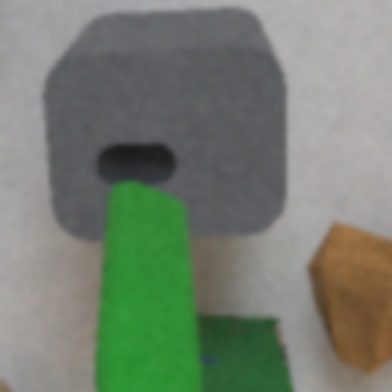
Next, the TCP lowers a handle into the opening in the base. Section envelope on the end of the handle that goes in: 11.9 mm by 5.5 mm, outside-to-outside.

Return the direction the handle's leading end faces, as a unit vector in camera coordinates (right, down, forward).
[0.01, -0.48, 0.87]
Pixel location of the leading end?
[147, 198]
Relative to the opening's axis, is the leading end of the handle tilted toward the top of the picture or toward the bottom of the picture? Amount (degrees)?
up, 6 deg
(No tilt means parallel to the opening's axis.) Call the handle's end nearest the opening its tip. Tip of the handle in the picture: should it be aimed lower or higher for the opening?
lower
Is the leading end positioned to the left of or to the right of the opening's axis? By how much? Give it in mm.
right, 2.7 mm
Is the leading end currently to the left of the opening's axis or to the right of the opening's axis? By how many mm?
right, 2.7 mm
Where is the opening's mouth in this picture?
[136, 164]
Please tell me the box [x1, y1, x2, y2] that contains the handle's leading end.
[124, 183, 170, 212]
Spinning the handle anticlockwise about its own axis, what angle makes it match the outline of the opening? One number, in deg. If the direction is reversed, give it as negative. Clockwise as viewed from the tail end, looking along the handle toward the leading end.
23
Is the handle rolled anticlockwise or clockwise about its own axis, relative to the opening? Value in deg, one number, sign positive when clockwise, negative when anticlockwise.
23
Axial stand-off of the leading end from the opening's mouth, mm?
Hard to tell from nearly end-on: roughly 6 to 26 mm. A side view would help.
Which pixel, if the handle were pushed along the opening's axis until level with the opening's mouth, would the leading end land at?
[152, 167]
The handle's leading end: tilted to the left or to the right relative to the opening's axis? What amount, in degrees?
left, 2 deg
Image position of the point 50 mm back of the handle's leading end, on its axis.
[148, 361]
